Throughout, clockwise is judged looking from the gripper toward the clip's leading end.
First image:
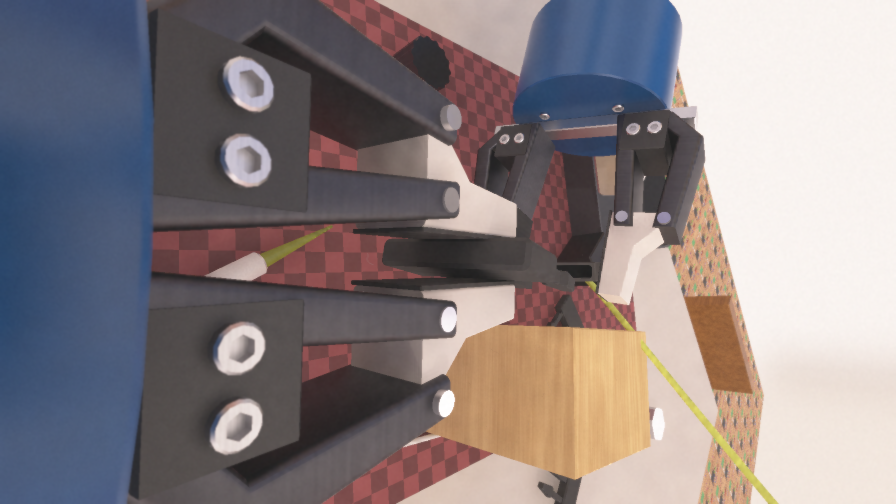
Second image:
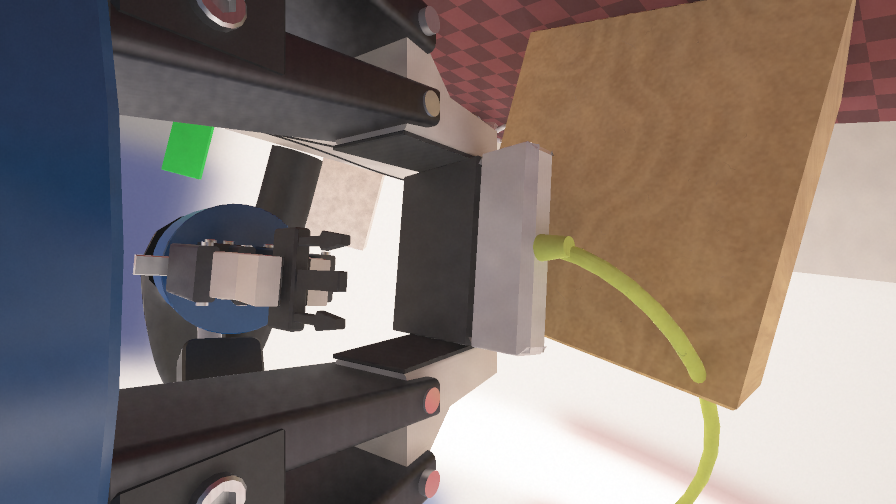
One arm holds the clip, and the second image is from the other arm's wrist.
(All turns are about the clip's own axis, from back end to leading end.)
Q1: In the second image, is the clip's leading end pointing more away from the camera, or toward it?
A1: Toward
